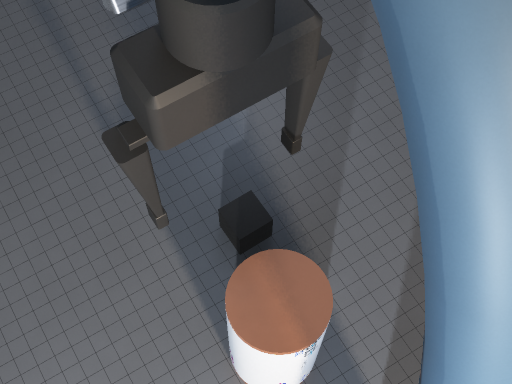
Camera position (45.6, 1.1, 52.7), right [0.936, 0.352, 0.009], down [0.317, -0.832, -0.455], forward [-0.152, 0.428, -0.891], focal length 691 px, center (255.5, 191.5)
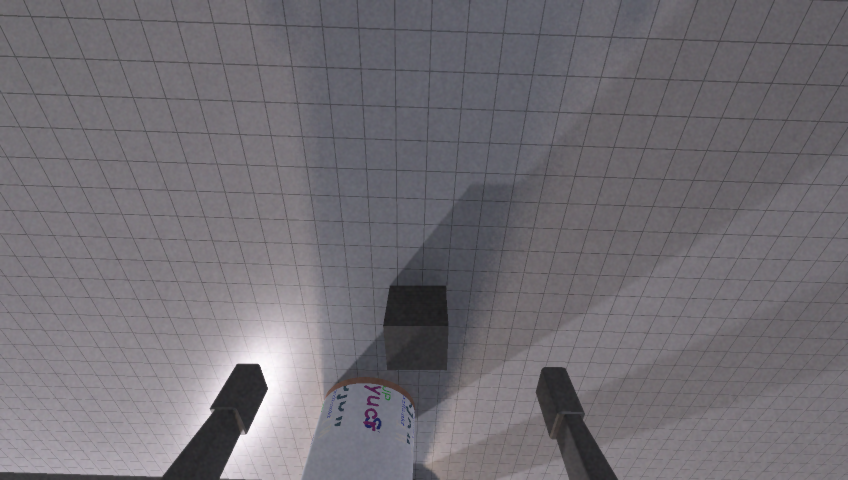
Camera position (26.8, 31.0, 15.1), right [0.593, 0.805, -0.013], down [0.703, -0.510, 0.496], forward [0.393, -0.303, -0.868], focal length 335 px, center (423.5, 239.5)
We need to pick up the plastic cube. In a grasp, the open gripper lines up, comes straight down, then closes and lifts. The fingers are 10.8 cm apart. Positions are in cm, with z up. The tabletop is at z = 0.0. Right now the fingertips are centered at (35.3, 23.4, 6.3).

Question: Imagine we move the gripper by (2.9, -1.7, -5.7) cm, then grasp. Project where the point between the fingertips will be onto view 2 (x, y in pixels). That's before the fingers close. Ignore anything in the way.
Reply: (415, 333)

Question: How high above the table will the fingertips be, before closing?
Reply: 0.6 cm

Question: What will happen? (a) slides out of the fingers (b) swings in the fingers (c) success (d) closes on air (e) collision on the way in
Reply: c

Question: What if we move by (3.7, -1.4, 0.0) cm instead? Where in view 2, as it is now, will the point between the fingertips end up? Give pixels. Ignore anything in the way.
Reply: (426, 434)

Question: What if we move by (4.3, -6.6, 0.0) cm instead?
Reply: (351, 474)
